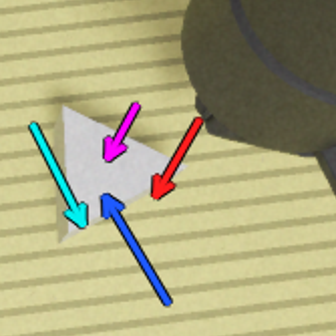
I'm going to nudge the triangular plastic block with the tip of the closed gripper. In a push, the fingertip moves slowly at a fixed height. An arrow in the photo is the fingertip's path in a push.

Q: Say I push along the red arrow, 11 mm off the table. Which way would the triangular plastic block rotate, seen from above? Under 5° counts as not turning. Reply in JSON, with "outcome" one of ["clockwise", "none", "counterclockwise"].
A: {"outcome": "clockwise"}
